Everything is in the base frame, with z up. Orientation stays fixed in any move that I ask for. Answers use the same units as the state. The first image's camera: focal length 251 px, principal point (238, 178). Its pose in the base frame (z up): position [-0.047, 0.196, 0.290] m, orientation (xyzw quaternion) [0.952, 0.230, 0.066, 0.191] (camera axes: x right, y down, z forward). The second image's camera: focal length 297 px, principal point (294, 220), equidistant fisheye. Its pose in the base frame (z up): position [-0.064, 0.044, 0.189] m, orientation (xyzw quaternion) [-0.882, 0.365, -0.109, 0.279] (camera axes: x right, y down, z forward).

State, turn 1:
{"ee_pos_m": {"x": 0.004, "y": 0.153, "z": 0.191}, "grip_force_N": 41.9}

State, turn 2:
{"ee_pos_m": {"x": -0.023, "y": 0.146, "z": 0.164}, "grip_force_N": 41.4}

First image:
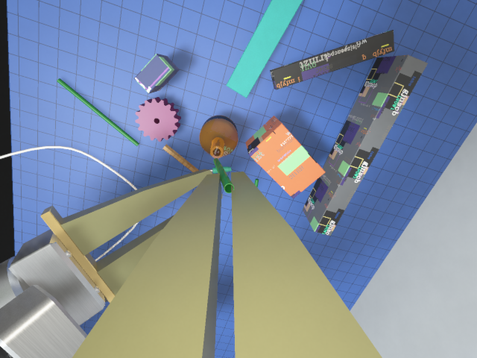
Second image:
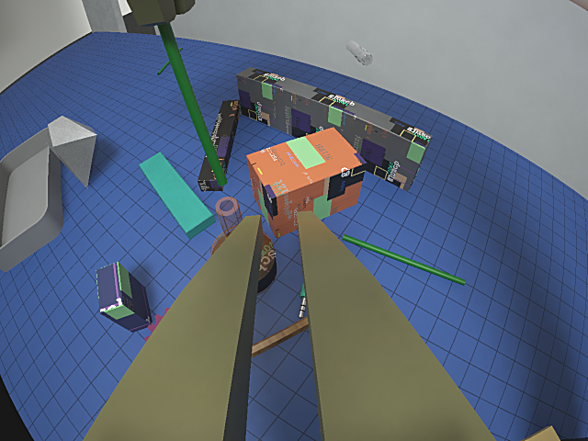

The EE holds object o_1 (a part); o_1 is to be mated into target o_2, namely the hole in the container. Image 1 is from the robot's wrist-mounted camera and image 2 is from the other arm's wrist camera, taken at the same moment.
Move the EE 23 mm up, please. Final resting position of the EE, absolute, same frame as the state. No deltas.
{"x": -0.023, "y": 0.146, "z": 0.187}
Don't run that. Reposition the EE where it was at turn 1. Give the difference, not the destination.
{"x": 0.027, "y": 0.007, "z": 0.027}
